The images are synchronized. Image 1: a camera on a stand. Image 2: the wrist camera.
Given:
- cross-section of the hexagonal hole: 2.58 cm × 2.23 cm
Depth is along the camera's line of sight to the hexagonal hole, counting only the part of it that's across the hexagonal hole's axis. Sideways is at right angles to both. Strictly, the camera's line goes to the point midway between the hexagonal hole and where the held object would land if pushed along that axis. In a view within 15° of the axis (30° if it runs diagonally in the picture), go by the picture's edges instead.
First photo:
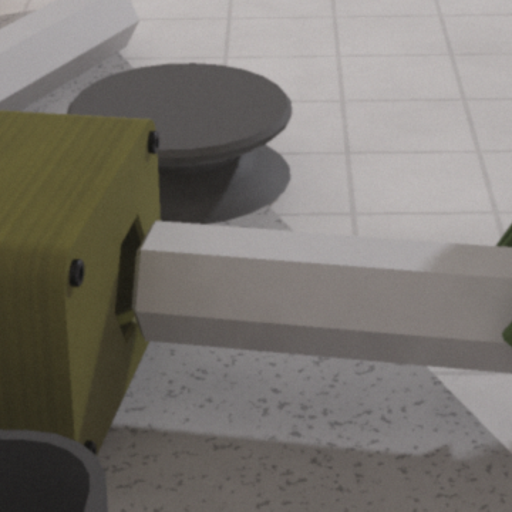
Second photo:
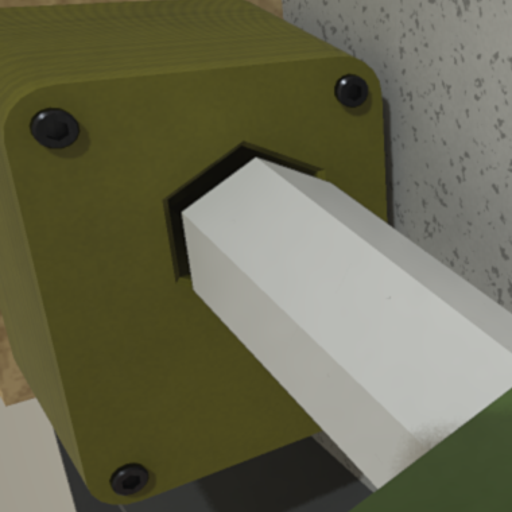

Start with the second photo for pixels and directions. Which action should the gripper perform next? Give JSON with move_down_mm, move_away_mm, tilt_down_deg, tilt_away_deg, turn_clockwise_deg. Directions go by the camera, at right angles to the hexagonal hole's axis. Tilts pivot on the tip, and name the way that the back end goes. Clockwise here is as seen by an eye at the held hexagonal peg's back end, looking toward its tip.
{"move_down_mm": 0.0, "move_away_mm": 0.0, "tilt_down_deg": 0, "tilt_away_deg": 0, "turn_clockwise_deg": 0}
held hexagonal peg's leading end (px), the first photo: [145, 280]
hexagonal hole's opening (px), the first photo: [132, 279]
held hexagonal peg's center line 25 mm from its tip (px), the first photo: [260, 289]
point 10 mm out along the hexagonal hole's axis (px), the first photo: [177, 282]
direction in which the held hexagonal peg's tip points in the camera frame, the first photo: [-0.98, -0.05, 0.19]
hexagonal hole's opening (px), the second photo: [253, 224]
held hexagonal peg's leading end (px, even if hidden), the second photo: [261, 231]
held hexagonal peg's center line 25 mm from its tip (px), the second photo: [337, 298]
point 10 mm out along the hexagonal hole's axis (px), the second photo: [281, 249]
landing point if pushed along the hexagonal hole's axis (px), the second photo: [253, 224]
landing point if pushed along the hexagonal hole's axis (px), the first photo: [132, 279]
